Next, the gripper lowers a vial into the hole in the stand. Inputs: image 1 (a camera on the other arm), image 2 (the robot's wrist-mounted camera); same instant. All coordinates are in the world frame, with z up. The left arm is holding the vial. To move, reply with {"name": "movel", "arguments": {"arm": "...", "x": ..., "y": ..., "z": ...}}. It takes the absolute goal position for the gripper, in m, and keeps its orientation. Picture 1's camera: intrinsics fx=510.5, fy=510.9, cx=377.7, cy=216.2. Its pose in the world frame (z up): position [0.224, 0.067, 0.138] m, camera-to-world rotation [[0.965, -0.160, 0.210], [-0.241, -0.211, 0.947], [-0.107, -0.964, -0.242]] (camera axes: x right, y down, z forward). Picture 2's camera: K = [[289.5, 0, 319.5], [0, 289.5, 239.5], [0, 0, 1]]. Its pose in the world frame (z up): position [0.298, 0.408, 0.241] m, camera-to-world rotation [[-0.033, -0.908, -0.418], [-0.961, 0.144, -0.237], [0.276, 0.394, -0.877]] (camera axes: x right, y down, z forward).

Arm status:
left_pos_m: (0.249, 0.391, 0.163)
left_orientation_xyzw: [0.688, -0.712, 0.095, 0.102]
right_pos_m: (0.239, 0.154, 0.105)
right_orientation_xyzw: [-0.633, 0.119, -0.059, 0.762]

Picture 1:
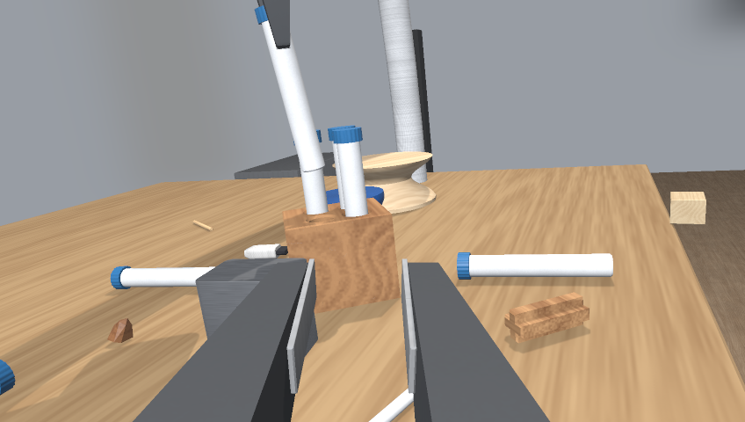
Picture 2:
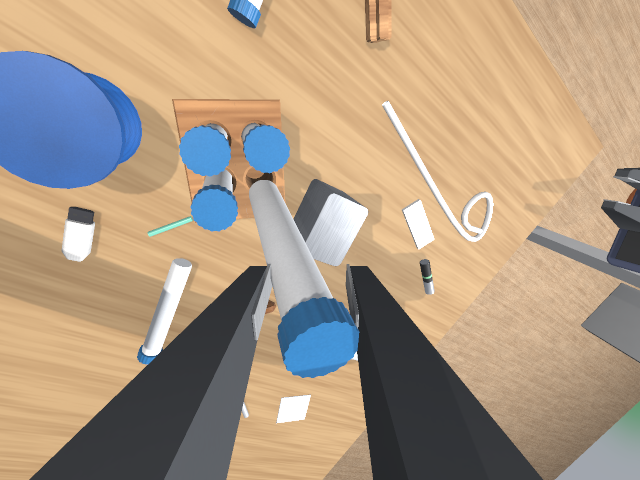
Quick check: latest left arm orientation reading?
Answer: [0.688, -0.712, 0.095, 0.102]
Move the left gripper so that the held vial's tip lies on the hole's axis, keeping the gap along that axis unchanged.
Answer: {"name": "movel", "arguments": {"arm": "left", "x": 0.249, "y": 0.390, "z": 0.163}}
